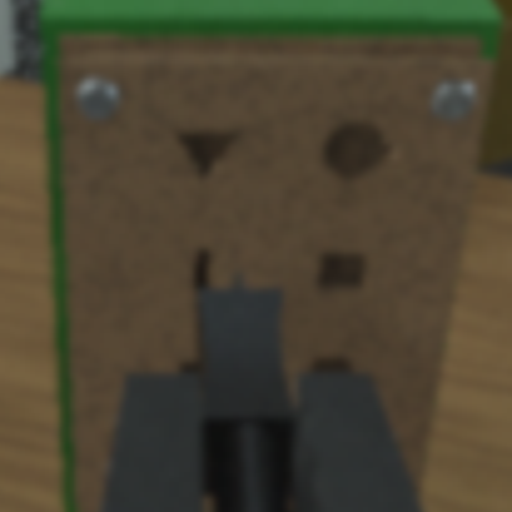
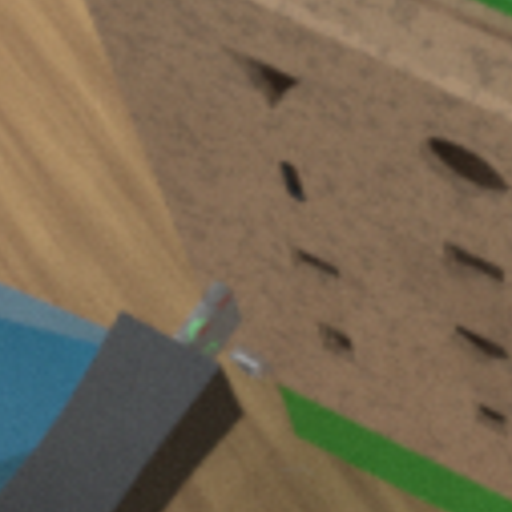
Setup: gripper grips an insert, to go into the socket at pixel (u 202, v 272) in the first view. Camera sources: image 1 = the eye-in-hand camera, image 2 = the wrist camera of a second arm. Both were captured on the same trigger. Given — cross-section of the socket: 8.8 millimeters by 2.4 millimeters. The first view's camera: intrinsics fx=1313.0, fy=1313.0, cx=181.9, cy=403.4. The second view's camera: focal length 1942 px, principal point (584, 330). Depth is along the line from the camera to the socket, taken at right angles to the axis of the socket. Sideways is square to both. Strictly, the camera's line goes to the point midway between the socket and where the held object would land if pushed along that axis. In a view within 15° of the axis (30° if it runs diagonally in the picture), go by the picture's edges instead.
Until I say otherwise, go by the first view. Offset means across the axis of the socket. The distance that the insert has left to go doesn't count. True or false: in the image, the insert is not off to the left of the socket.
True
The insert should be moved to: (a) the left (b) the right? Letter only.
a
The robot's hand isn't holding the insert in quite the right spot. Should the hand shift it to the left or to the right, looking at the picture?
It should shift it to the left.
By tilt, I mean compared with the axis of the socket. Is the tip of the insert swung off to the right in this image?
Yes.
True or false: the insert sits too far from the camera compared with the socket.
False
